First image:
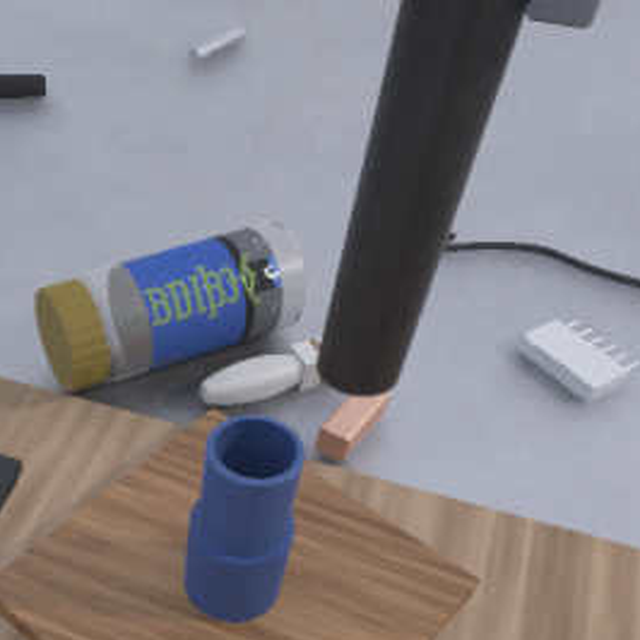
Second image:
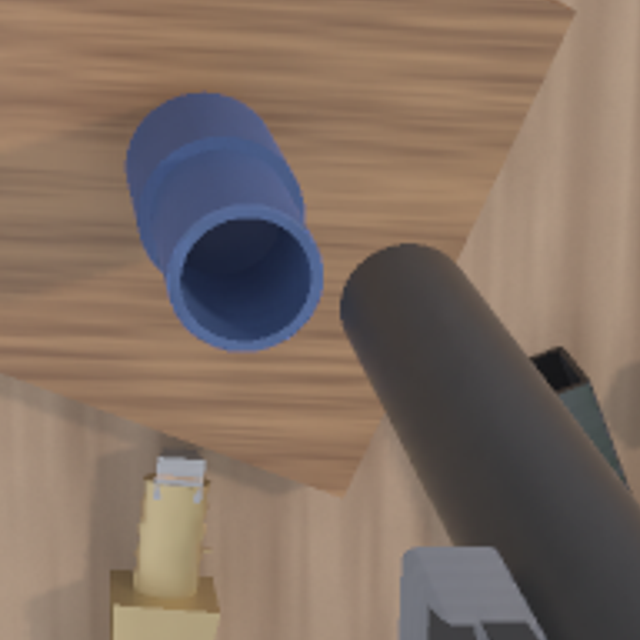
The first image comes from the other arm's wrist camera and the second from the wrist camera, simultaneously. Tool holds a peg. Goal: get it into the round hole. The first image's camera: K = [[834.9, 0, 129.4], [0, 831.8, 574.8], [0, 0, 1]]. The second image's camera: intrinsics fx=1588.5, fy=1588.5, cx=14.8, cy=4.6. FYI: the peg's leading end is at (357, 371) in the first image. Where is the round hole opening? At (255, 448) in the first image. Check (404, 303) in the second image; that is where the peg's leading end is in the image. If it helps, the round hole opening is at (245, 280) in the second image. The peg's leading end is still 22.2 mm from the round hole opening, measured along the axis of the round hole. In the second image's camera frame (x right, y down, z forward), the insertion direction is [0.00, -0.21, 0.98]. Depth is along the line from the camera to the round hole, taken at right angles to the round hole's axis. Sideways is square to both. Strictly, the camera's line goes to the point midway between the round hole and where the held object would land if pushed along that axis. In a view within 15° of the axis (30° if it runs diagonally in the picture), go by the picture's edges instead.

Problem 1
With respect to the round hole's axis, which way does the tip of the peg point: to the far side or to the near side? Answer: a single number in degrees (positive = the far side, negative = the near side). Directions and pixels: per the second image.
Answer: 0

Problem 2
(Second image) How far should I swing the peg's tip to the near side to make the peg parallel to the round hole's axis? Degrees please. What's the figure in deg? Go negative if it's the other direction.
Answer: 0

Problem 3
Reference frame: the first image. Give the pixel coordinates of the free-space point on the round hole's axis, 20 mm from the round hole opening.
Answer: (268, 377)

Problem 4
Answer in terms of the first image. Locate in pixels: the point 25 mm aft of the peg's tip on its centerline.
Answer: (389, 257)

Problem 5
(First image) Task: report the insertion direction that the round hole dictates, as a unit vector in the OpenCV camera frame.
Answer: [0.00, 0.58, 0.82]

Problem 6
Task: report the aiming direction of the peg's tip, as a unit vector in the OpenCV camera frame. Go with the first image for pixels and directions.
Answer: [0.00, 0.58, 0.82]

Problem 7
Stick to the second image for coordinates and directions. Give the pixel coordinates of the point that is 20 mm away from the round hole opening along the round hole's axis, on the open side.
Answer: (269, 340)

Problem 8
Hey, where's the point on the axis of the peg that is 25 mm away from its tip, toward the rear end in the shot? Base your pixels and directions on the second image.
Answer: (461, 395)

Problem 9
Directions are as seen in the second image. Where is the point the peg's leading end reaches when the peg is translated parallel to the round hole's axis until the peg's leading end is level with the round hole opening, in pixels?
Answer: (364, 239)

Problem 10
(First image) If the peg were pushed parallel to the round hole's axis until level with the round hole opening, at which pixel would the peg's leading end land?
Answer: (334, 450)
